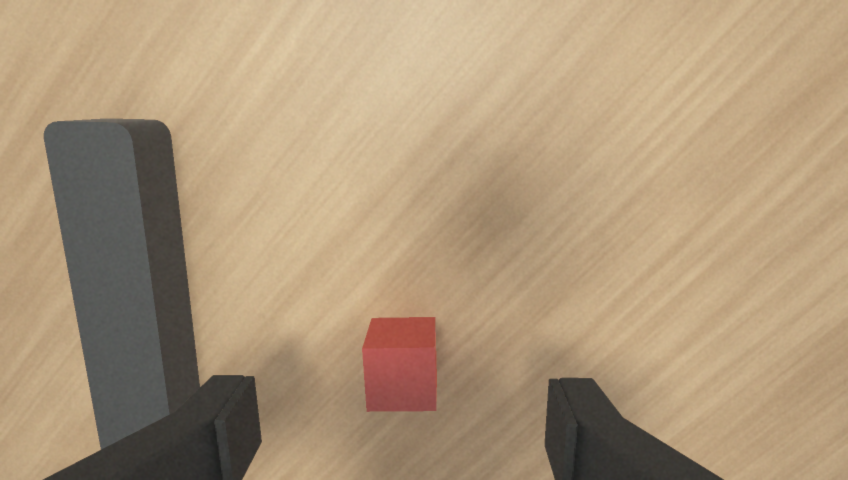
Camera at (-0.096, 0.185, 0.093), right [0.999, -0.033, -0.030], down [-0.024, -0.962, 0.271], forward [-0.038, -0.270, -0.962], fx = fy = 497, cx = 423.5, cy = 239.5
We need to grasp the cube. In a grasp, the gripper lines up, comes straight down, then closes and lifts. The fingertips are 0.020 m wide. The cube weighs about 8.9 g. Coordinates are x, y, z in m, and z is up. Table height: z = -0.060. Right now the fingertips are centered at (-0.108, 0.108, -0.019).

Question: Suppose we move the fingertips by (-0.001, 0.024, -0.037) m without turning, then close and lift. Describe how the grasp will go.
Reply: The fingers miss it, and close on air.

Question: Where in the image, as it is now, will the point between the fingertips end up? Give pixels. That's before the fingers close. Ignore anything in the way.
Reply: (403, 275)
